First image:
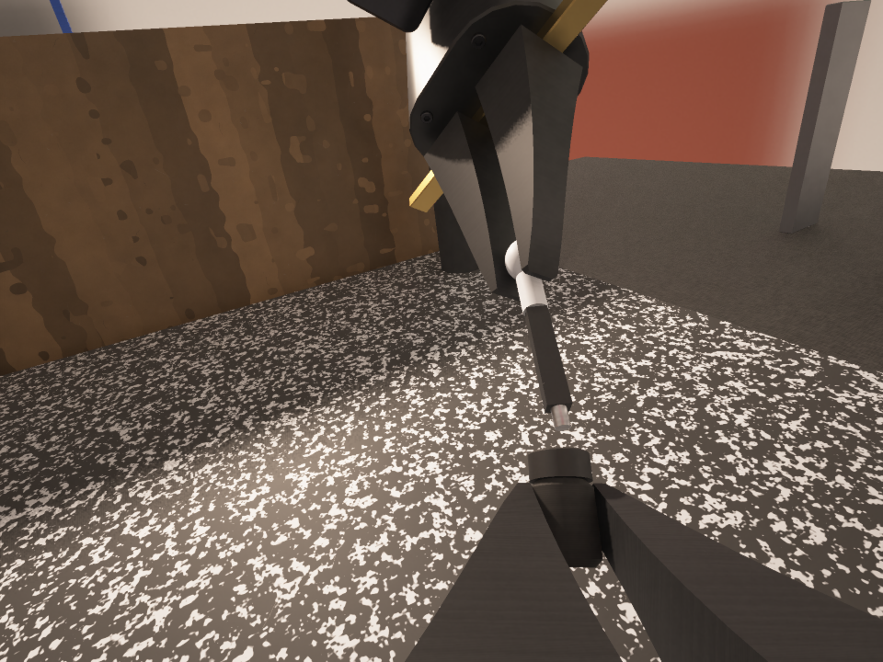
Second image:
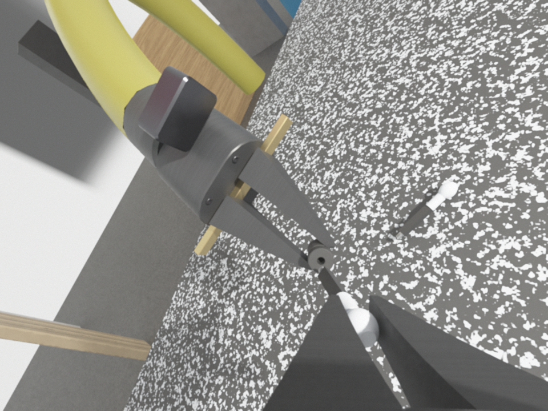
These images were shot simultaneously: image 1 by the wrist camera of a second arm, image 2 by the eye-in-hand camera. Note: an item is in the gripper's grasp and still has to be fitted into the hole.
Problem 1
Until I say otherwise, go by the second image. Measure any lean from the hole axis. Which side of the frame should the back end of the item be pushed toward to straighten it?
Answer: Left

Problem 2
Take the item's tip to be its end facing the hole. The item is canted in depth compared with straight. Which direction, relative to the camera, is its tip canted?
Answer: Toward the camera

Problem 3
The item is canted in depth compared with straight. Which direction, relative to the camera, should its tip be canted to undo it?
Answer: Away from the camera

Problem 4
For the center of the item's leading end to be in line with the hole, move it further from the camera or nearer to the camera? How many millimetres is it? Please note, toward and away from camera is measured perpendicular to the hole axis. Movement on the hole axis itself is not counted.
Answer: 3 mm nearer

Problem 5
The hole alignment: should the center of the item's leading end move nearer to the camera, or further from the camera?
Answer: nearer
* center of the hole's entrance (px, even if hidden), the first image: (558, 453)
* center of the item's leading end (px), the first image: (563, 427)
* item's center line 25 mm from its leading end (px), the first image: (543, 343)
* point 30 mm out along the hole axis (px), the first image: (547, 339)
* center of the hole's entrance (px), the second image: (321, 261)
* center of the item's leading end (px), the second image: (322, 270)
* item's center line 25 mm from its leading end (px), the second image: (335, 289)
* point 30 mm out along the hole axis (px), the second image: (324, 281)
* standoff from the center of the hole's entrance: 7 mm
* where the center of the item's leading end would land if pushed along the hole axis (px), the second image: (321, 266)
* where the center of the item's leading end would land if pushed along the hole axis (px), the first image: (565, 455)
